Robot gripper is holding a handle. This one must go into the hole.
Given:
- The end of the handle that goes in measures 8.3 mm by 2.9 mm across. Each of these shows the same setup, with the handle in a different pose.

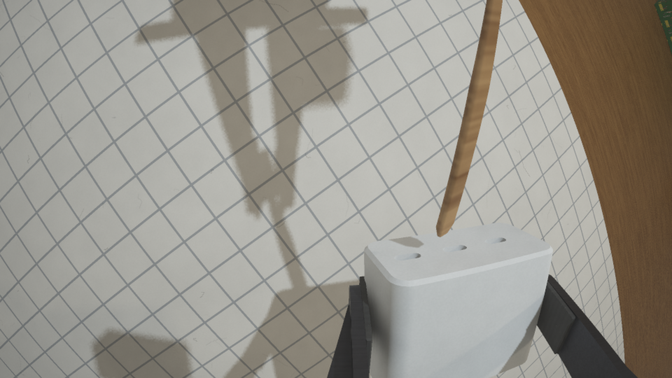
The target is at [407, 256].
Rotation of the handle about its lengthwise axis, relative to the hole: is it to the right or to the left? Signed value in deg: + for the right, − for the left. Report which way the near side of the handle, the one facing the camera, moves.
23

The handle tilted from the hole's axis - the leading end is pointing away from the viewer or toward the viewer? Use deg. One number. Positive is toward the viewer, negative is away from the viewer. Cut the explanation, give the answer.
-19

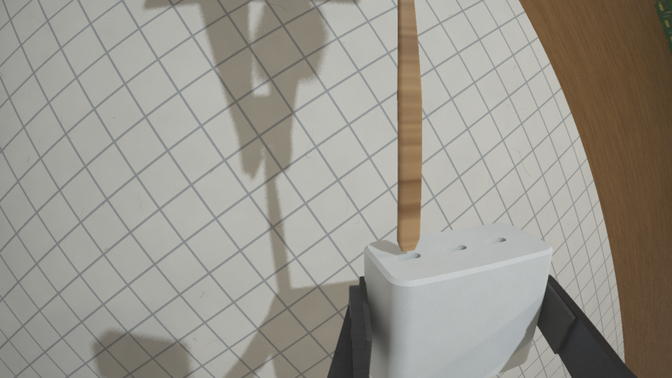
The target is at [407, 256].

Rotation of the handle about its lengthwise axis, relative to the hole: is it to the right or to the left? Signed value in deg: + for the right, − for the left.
0

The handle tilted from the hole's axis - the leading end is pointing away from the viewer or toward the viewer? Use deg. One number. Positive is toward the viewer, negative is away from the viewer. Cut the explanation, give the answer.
0

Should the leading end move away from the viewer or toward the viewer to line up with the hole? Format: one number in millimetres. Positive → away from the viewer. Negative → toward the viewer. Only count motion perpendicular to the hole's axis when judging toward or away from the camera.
0.0

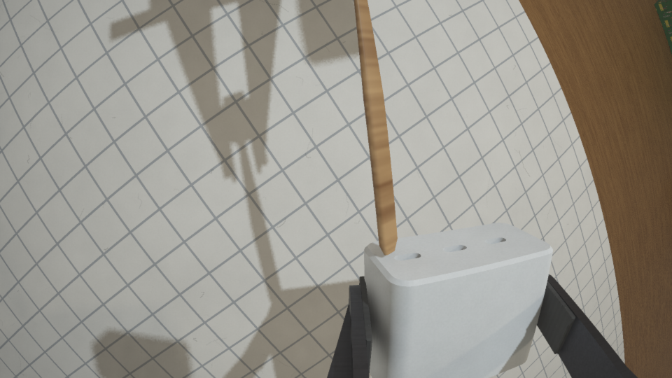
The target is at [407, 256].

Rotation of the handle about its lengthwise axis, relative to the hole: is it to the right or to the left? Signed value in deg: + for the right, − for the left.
30
